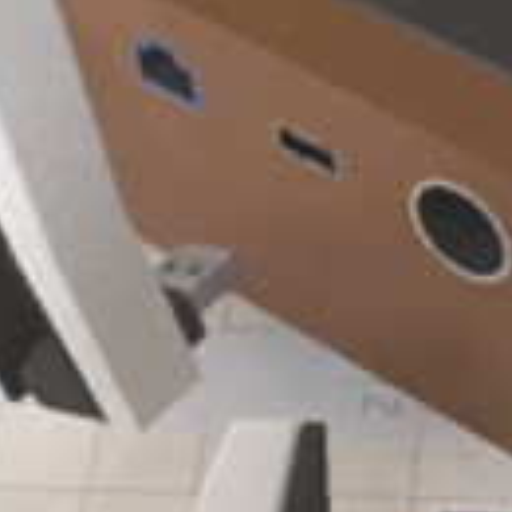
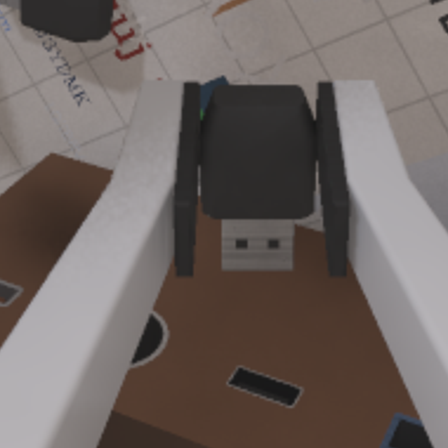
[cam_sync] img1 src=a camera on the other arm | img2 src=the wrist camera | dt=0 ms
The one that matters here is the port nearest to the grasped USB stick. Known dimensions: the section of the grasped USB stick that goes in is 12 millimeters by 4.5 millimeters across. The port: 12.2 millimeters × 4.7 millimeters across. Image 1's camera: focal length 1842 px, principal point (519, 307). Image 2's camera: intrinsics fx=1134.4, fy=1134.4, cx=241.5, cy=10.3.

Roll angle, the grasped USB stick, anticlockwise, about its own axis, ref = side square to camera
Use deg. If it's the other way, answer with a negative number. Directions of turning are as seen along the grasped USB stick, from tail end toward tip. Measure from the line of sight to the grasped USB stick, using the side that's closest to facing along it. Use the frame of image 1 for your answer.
-29
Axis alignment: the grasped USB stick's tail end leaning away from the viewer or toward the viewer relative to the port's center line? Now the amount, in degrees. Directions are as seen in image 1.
2° toward
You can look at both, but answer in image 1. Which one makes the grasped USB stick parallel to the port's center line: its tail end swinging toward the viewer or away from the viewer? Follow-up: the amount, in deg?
2° away
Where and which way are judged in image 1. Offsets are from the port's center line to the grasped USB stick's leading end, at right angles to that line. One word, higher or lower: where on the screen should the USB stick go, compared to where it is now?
higher
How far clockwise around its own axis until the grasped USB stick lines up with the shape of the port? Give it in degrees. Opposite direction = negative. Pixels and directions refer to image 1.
25
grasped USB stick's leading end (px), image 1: (214, 258)
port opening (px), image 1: (307, 149)
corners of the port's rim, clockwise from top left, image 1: (275, 122), (336, 154), (338, 177), (278, 144)
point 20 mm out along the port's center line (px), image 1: (219, 224)
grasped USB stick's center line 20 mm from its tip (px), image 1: (121, 340)
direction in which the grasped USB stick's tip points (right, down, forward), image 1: [0.57, -0.59, 0.57]
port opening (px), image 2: (264, 386)
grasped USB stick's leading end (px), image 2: (257, 263)
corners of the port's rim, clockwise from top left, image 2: (239, 367), (302, 389), (291, 407), (227, 384)
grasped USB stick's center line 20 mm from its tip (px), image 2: (258, 163)
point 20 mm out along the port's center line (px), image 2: (270, 295)
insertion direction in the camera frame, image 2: [-0.04, 0.91, 0.42]
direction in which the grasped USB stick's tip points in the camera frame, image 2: [0.00, 0.90, 0.43]
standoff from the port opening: 24.8 mm
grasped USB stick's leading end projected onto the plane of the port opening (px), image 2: (251, 376)
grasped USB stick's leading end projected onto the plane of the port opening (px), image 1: (323, 163)
